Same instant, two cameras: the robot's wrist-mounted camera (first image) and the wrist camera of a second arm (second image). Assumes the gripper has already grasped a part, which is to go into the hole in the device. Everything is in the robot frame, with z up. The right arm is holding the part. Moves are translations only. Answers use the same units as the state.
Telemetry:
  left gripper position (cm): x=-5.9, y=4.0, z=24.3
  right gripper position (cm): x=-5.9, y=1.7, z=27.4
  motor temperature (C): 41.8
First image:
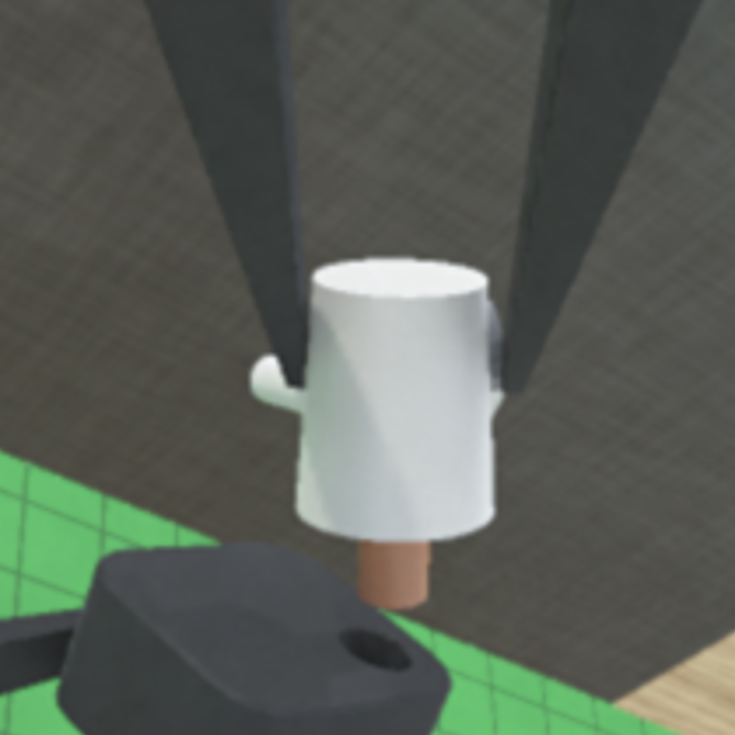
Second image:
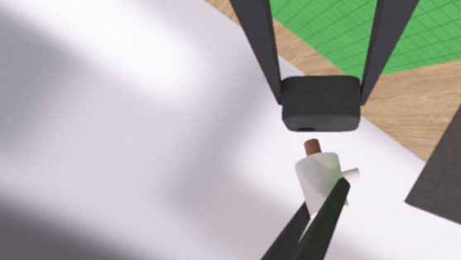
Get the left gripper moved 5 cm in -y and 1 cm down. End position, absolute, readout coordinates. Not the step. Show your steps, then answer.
Now at x=-5.9, y=4.0, z=24.3
Move by x=0.0, y=-5.0, z=-1.0
x: -5.9 + 0.0 = -5.9
y: 4.0 - 5.0 = -1.0
z: 24.3 - 1.0 = 23.3
Answer: x=-5.9, y=-1.0, z=23.3
